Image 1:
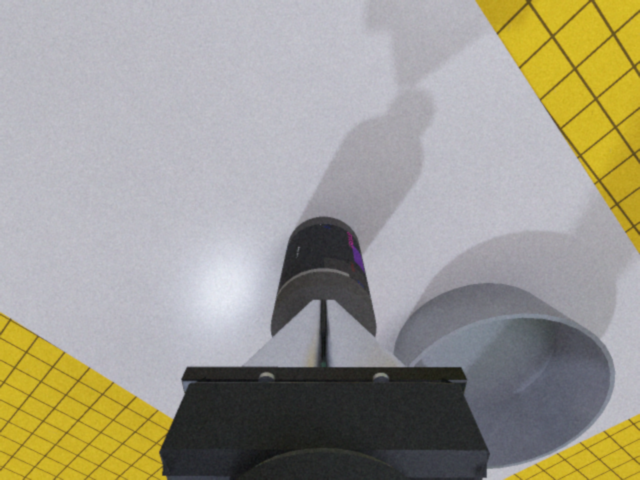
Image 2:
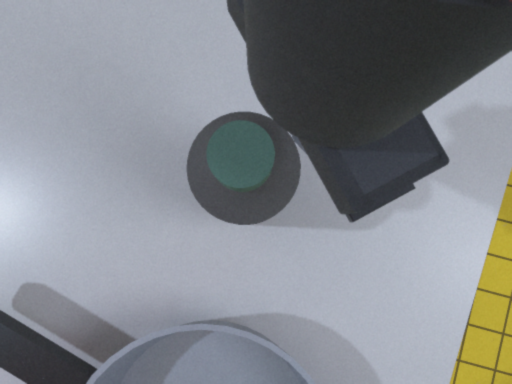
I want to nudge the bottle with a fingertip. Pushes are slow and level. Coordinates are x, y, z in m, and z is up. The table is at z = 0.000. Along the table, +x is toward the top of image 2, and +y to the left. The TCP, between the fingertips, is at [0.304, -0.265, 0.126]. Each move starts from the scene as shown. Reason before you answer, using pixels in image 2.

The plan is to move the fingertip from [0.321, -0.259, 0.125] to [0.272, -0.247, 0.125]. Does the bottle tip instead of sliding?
Center of mass: [245, 176]
Path: [289, 89] to [263, 197]
The push is 0.125 m up, and the edge of the base is 0.029 m past the center of mass.
Tipping takes table friction over about 0.2, and most tables have more.
Answer: Yes

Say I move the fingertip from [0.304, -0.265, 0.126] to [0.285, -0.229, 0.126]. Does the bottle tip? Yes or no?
Center of mass: [245, 176]
Path: [305, 125] to [224, 168]
The push is 0.126 m up, and the edge of the base is 0.029 m past the center of mass.
Tipping takes table friction over about 0.2, and most tables have more.
Answer: Yes
